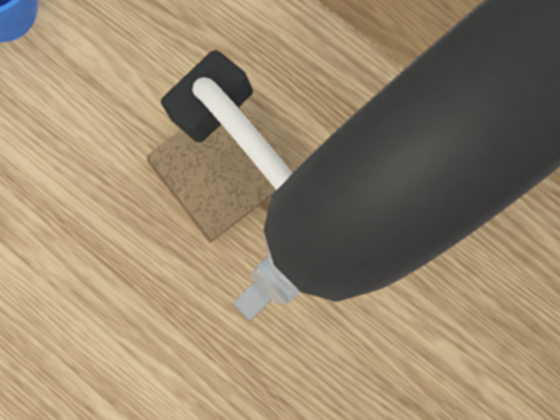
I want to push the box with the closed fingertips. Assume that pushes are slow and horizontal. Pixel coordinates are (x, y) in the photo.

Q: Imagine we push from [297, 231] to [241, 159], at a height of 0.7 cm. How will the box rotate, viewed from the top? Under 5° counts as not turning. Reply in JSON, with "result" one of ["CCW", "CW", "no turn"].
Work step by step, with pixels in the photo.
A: In the photo, it goes mostly up.
The center of mass is at [221, 167].
The push's line passes right of the center of mass.
Pushing up, right of the center of mass, turns it counterclockwise.
Answer: {"result": "CCW"}
